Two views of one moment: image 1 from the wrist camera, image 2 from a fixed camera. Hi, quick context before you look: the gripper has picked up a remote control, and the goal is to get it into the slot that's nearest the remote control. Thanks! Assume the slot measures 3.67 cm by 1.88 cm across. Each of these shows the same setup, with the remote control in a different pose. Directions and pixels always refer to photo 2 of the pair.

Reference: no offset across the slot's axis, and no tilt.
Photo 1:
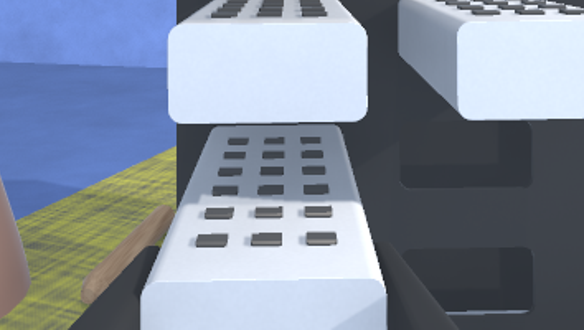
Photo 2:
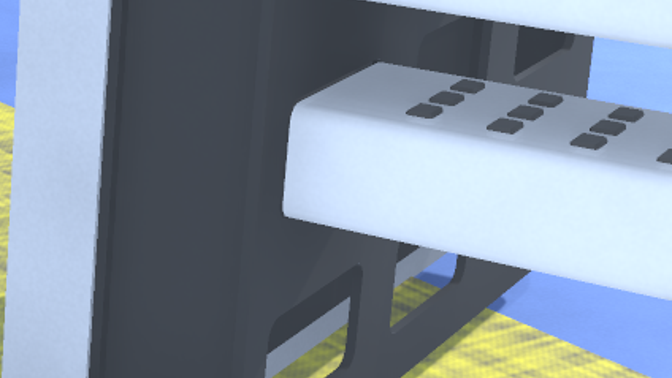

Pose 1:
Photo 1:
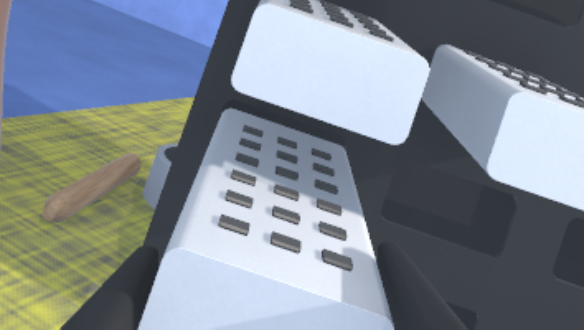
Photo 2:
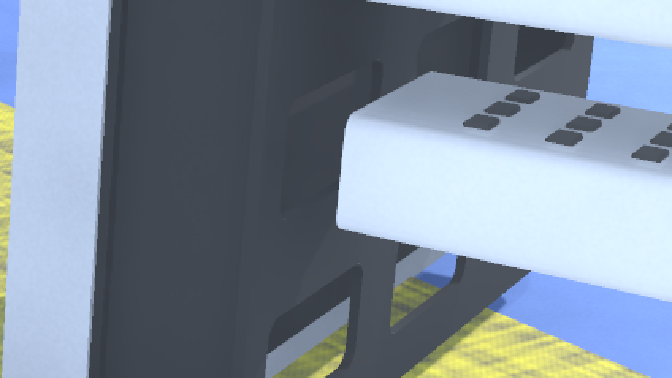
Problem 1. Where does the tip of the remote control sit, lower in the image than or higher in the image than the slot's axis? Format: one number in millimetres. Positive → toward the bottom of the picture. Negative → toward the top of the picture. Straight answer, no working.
0.0
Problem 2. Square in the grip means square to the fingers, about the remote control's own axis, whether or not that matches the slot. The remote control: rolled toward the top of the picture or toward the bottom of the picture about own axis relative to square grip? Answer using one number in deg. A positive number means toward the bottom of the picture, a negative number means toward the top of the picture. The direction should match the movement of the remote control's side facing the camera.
-20
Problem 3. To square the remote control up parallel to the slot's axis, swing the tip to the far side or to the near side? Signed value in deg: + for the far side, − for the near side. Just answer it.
0
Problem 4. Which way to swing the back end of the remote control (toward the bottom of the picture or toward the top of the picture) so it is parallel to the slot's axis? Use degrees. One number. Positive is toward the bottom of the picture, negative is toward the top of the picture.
0
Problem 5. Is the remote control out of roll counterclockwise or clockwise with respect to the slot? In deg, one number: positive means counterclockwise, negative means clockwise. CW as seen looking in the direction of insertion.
0
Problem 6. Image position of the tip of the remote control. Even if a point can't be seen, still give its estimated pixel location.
[386, 147]
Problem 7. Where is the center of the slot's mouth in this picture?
[333, 136]

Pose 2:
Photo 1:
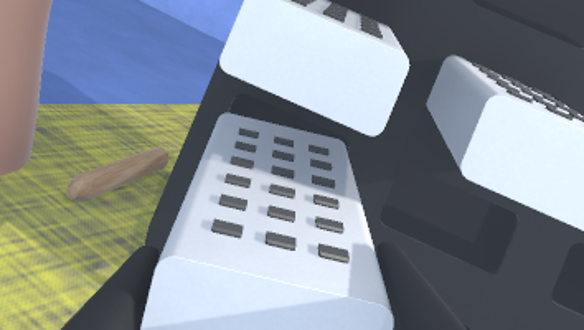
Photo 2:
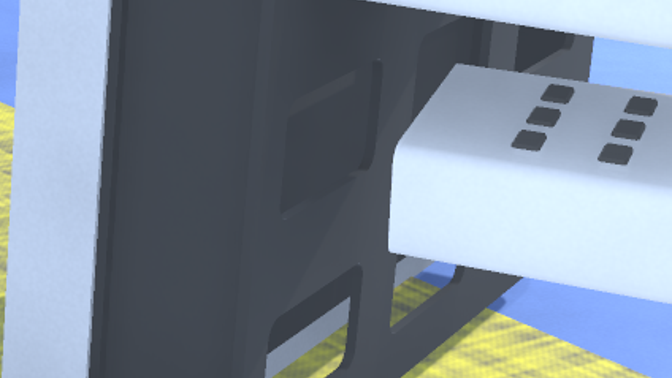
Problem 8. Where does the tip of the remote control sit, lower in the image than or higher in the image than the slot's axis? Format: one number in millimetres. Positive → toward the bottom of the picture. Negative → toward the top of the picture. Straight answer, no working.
0.1
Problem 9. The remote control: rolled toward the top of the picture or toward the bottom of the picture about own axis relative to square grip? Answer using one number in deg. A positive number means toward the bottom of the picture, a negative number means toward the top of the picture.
-14
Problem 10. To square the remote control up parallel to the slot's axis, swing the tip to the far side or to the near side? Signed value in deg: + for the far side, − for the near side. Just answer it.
6
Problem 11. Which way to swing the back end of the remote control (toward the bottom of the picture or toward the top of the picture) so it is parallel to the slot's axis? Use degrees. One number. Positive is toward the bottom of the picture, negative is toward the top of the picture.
2
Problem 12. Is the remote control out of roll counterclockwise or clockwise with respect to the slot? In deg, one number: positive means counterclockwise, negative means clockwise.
9
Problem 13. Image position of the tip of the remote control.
[424, 155]
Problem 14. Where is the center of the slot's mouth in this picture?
[333, 136]

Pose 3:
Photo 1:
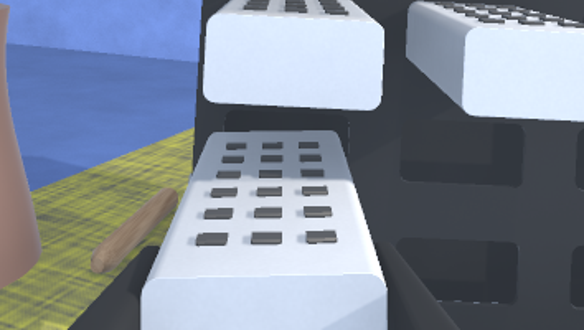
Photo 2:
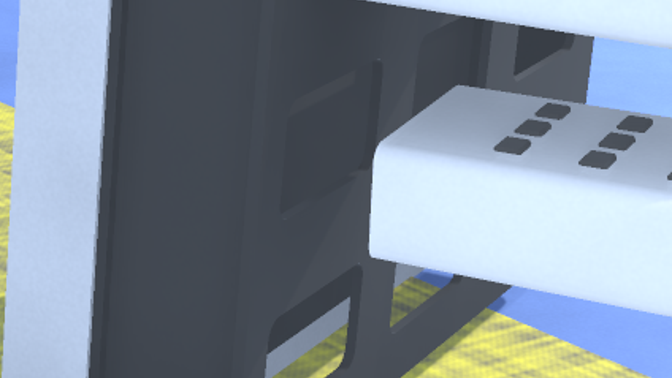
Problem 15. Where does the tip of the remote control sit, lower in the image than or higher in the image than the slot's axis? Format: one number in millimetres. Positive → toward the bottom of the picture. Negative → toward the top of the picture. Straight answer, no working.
2.3
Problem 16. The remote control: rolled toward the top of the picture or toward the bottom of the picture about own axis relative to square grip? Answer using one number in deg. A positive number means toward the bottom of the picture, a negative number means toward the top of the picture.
0
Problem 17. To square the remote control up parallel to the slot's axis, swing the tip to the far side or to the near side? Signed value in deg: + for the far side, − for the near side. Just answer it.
0
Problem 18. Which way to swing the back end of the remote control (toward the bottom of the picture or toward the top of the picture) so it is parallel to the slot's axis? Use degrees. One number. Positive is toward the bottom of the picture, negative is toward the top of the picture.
1
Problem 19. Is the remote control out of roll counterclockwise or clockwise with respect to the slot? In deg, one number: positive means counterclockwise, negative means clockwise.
4
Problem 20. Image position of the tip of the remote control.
[416, 168]
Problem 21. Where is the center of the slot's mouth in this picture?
[333, 136]

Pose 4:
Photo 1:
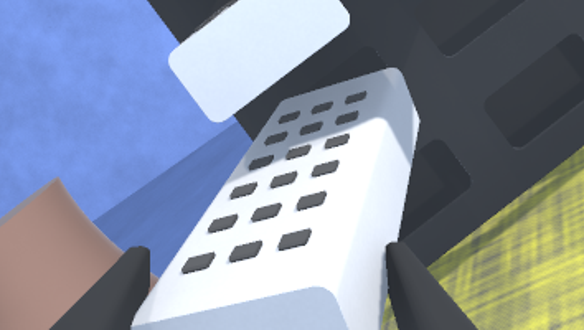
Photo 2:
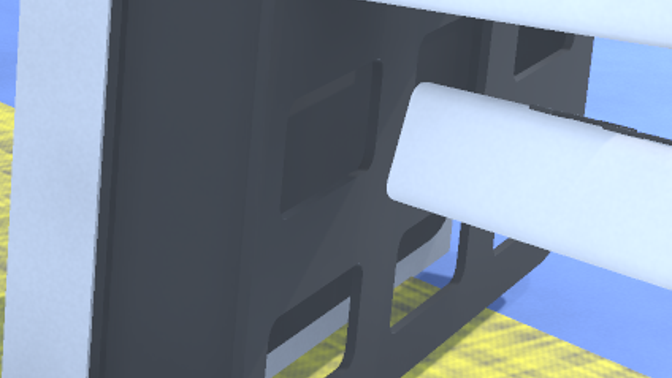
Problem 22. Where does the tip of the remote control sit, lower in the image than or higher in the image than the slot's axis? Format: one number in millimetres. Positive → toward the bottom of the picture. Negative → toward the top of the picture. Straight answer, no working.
-1.5
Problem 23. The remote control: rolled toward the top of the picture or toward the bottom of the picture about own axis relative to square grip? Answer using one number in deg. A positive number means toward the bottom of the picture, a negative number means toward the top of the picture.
22
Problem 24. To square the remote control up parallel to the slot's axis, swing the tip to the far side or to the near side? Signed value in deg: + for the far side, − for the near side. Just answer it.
-17
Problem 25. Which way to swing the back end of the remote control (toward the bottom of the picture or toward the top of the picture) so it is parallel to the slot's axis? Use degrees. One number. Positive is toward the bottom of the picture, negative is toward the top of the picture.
-5
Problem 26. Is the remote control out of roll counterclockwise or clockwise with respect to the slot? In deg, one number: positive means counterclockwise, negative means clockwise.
-16
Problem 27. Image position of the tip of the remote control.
[470, 153]
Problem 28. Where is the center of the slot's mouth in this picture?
[333, 136]

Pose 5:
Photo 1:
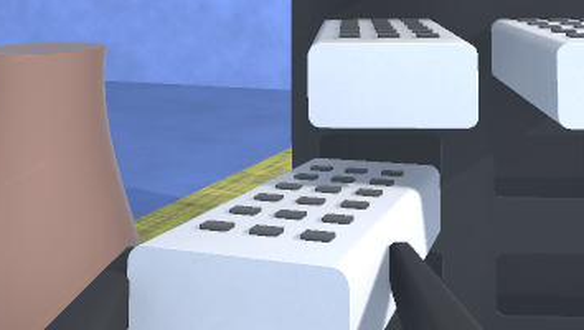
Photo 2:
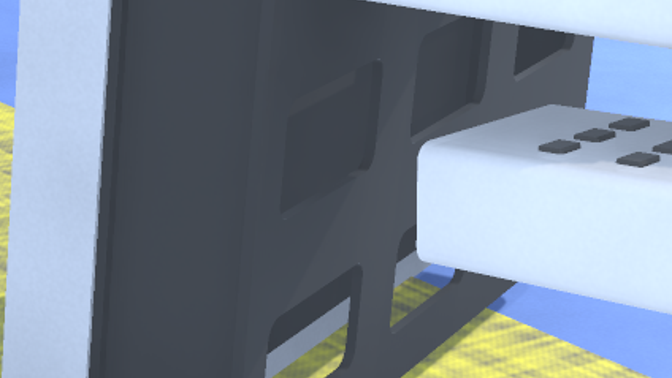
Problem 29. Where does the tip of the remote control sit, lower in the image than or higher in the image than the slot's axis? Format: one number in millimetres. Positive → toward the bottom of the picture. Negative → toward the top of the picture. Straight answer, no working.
1.9
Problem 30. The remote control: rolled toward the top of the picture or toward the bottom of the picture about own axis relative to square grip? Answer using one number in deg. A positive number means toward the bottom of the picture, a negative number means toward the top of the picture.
-1
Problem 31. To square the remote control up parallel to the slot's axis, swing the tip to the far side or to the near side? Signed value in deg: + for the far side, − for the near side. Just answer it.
-16
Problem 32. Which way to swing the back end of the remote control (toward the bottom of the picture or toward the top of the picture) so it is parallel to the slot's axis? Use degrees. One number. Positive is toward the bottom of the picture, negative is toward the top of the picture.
1
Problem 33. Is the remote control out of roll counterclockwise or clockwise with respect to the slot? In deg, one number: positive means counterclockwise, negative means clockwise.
0
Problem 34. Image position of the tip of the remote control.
[489, 180]
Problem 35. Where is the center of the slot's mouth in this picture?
[333, 136]
